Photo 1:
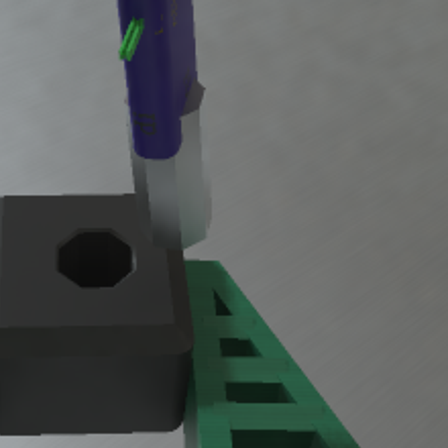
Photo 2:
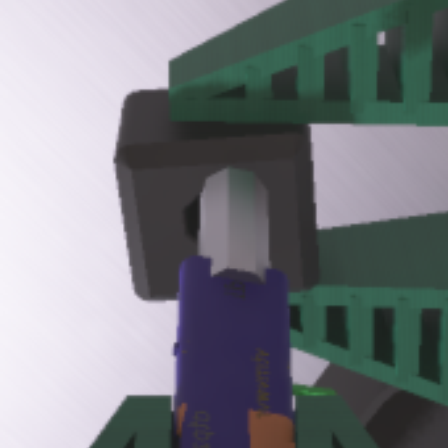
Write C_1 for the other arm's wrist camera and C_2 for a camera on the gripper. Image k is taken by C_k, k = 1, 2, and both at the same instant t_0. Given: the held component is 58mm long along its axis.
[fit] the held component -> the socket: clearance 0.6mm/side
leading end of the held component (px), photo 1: (176, 225)
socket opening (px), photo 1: (95, 257)
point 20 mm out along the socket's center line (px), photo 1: (98, 129)
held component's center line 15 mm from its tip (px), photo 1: (167, 123)
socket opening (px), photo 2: (220, 221)
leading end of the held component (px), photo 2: (233, 192)
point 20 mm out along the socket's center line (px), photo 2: (217, 309)
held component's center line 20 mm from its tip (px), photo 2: (233, 303)
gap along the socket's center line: 0.80 cm
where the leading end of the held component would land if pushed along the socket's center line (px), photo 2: (234, 160)
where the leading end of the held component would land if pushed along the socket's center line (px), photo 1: (171, 272)
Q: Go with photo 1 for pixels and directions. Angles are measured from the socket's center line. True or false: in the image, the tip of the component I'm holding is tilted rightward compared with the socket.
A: True
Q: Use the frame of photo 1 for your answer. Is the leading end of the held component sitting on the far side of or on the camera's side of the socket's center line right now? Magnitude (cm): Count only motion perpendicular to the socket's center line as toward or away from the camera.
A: 0.16 cm to the camera's side
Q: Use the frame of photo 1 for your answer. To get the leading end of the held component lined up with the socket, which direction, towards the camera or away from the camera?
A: away
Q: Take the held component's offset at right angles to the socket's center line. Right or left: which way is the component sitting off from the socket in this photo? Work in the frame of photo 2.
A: right
